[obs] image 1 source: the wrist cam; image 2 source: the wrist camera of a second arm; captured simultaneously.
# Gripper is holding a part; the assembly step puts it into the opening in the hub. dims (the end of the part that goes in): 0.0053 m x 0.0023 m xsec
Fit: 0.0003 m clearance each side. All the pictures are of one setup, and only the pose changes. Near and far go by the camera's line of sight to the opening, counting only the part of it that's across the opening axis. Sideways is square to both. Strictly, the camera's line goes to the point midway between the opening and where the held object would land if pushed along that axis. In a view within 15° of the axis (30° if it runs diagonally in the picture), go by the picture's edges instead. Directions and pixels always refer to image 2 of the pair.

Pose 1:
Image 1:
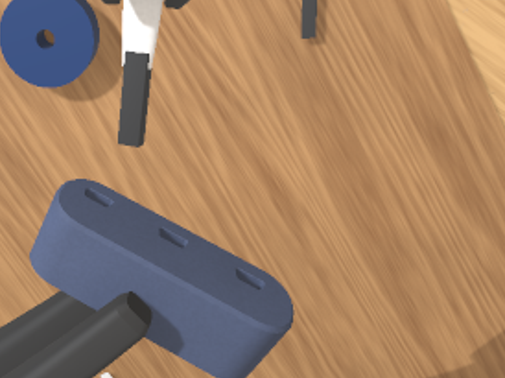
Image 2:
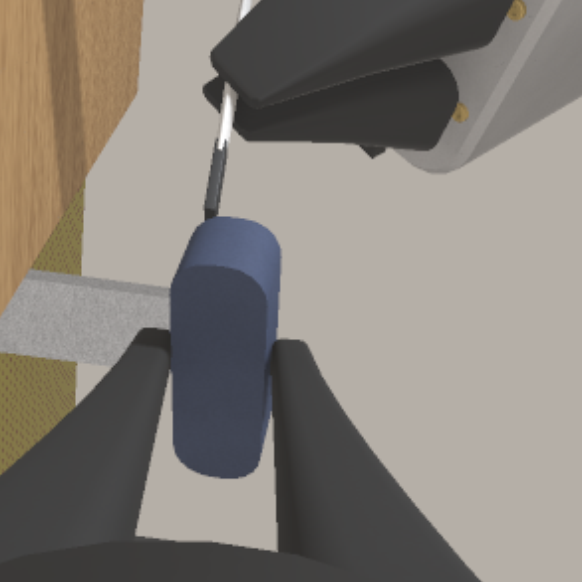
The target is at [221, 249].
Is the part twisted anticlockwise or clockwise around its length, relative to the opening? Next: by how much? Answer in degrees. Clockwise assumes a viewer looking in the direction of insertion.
0°
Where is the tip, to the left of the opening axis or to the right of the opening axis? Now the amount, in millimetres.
4.3 mm left
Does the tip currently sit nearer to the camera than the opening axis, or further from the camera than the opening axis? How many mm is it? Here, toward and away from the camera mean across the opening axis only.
1.9 mm further
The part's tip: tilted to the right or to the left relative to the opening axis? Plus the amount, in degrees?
10° right
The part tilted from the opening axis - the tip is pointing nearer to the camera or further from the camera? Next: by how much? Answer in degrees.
18° further
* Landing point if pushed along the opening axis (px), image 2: [197, 248]
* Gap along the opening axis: 11.6 mm

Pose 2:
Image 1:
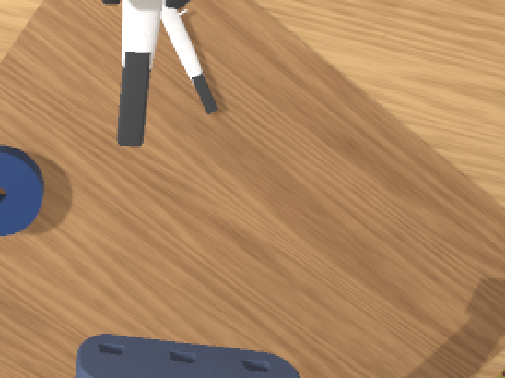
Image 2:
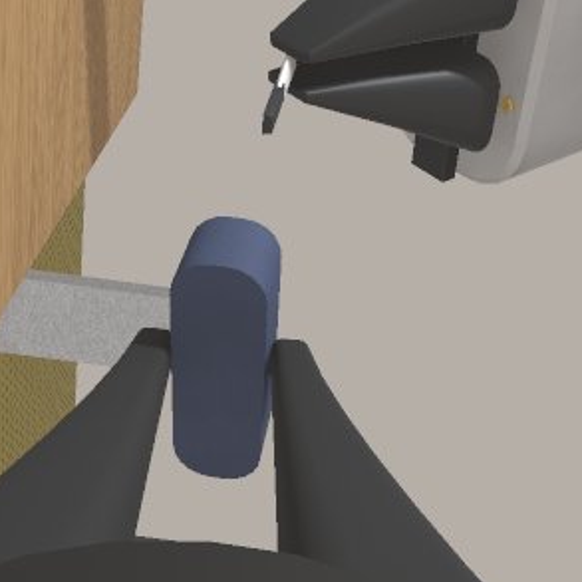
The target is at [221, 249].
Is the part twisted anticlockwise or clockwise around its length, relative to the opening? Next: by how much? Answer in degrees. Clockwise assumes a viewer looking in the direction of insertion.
0°
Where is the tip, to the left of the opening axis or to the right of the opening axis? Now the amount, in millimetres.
0.0 mm
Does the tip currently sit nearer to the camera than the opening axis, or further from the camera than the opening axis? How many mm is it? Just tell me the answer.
0.0 mm
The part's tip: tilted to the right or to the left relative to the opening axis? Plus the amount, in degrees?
0°
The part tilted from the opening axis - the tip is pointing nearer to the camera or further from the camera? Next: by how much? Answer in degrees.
0°
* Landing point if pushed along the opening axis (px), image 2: [221, 249]
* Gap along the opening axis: 51.9 mm

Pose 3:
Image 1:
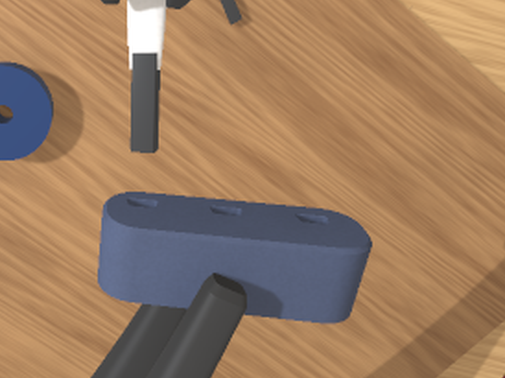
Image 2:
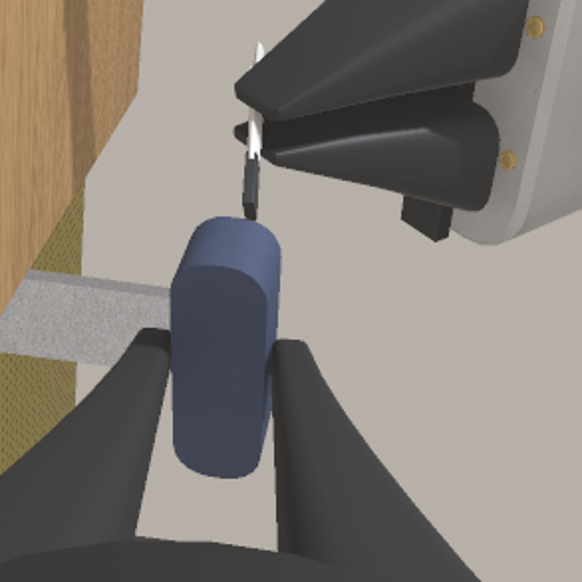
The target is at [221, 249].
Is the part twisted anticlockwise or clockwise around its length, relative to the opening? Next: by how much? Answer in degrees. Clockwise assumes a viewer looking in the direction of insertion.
10° clockwise
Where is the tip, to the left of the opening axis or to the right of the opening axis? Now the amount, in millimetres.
2.7 mm right
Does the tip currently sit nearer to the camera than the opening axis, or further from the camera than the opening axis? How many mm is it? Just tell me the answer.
1.7 mm nearer
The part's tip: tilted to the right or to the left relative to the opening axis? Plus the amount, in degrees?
9° right
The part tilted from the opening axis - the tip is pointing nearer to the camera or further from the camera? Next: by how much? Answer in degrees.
2° further
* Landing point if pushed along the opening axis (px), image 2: [237, 246]
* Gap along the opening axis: 12.4 mm

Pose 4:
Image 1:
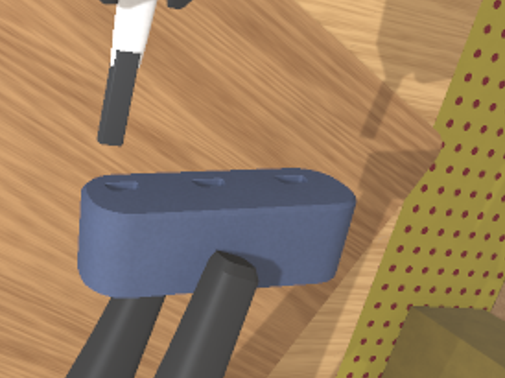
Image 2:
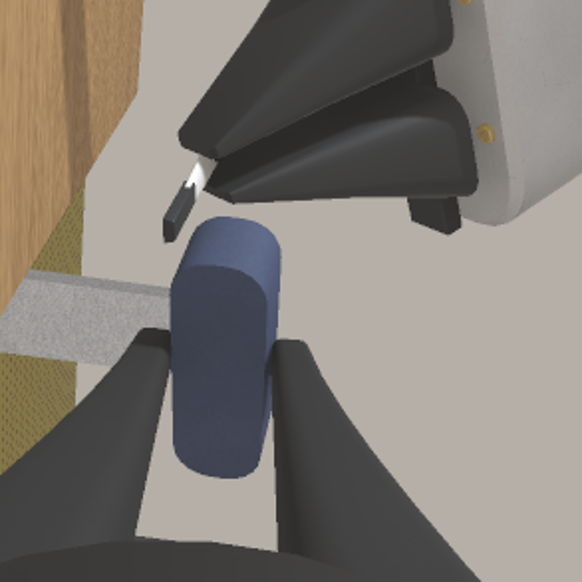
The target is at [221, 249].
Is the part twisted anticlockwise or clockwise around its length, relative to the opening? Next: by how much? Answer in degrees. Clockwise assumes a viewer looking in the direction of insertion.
3° clockwise
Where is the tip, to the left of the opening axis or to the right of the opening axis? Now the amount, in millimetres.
10.5 mm left
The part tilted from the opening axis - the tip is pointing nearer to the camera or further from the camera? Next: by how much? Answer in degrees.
6° nearer
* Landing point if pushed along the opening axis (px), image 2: [163, 242]
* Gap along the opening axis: 3.9 mm

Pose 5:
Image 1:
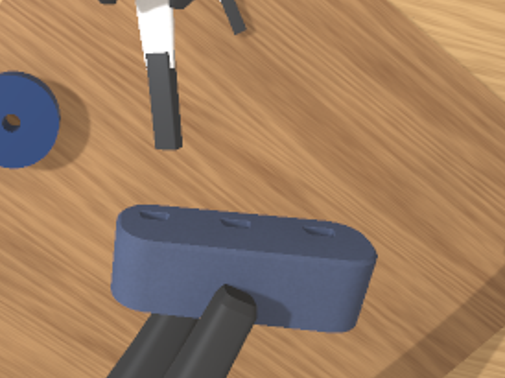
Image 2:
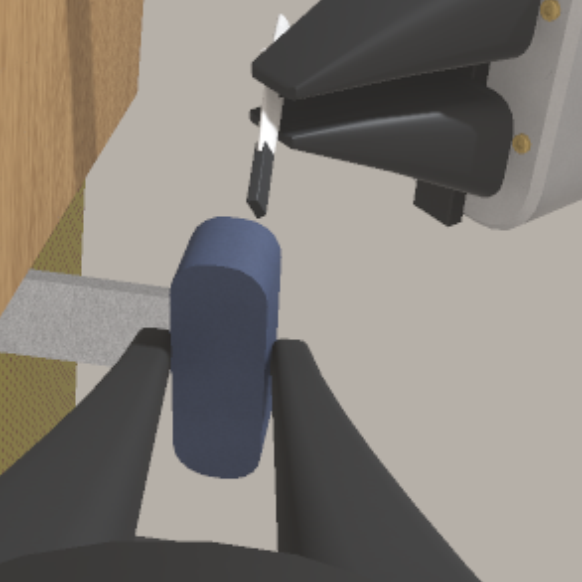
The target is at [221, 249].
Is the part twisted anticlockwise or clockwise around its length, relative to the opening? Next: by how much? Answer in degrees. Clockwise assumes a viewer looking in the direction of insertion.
26° clockwise
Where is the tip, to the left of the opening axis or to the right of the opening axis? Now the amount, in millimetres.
3.8 mm right
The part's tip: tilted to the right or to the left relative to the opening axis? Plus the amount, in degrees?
7° right
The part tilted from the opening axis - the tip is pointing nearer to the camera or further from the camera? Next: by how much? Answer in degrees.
10° further
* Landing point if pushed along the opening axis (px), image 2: [241, 255]
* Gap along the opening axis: 16.8 mm
